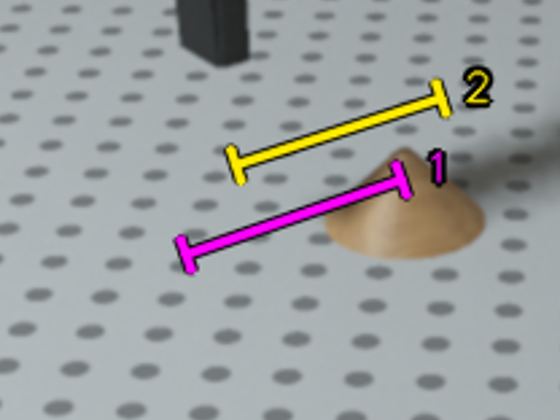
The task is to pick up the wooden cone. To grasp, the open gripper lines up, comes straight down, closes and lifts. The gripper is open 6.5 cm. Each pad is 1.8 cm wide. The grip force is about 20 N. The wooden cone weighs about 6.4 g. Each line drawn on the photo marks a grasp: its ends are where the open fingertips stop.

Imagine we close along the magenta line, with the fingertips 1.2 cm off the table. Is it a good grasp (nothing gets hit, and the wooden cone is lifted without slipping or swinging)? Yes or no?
No
